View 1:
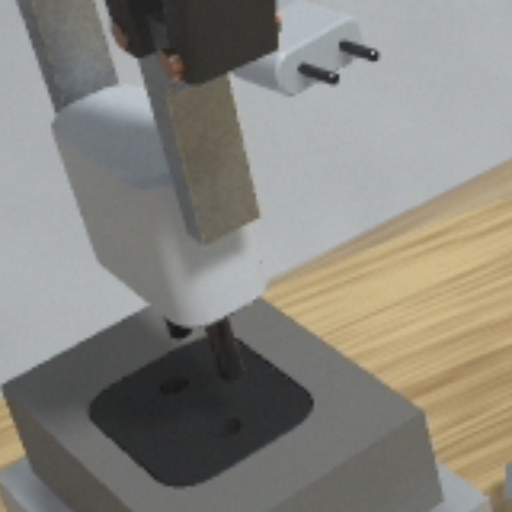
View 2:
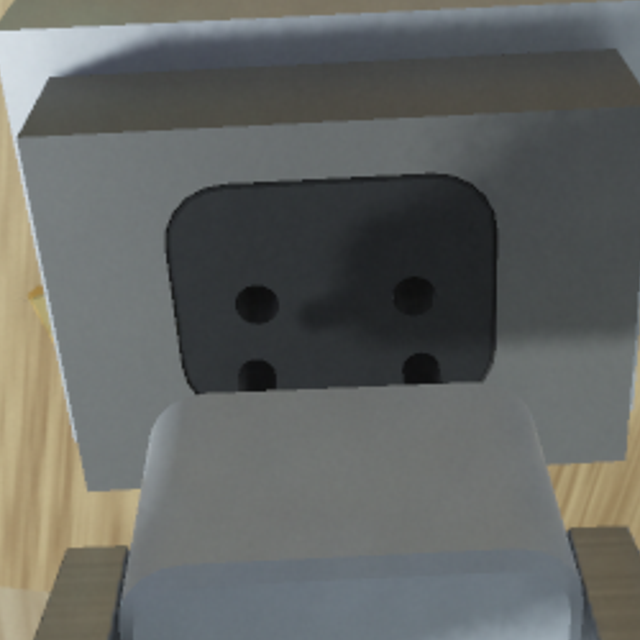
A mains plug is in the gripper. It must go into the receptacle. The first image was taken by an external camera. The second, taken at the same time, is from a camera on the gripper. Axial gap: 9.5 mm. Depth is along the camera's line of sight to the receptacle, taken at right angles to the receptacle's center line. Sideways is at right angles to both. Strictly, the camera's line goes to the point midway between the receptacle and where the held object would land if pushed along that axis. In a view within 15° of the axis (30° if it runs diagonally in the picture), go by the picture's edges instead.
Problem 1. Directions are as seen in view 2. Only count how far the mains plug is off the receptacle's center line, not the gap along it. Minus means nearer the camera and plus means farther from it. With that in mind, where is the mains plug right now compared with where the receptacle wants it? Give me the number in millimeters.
+4 mm
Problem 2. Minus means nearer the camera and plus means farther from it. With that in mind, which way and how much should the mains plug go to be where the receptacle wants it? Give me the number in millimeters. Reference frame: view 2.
-4 mm
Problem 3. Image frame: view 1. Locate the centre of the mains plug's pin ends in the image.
(207, 353)
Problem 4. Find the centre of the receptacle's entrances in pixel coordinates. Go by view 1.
(199, 406)
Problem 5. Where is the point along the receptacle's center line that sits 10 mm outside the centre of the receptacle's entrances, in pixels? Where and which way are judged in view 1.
(186, 362)
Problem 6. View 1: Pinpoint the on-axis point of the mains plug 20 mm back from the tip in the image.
(178, 263)
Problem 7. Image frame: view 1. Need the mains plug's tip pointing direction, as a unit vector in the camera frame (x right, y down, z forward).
[0.13, 0.86, 0.50]
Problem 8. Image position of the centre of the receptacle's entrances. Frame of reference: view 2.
(335, 300)
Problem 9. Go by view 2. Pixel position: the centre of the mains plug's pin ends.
(339, 370)
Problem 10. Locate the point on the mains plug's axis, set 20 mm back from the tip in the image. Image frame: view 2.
(344, 466)
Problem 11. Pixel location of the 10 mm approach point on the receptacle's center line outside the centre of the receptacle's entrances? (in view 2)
(337, 341)
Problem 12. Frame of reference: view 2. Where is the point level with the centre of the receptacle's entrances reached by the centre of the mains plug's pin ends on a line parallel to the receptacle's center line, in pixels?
(337, 331)
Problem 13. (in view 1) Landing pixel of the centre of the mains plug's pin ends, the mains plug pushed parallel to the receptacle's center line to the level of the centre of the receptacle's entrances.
(219, 394)
